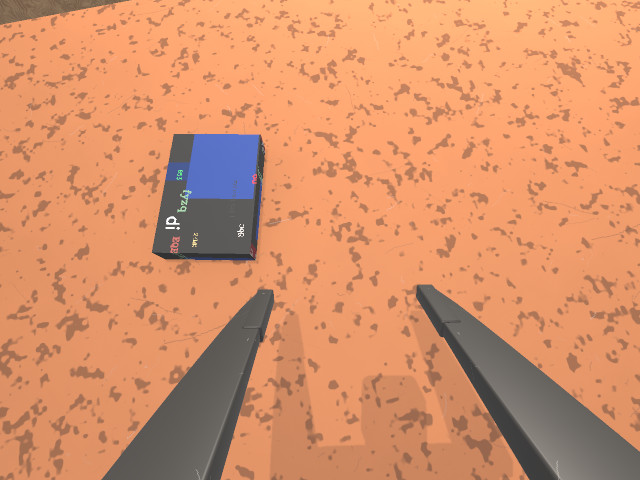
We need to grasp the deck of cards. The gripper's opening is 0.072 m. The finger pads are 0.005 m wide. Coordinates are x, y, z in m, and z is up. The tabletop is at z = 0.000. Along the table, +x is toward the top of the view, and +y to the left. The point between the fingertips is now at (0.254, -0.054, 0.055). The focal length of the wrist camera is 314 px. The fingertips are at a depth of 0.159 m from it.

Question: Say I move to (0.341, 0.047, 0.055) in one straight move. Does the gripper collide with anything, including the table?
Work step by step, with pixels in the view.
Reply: Path of the gripper's tip: (344, 293) to (171, 147)
Height above the table: 0.055 m to 0.055 m
Nothing is in the way.
Answer: No

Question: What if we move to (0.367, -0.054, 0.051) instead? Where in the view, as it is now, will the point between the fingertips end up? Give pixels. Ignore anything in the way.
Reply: (340, 112)

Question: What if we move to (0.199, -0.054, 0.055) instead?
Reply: (347, 414)

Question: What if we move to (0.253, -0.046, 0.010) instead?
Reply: (328, 304)

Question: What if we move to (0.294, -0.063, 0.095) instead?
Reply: (369, 183)

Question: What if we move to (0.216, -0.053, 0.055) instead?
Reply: (344, 373)

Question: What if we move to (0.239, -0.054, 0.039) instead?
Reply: (343, 324)

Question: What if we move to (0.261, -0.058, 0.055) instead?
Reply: (351, 279)
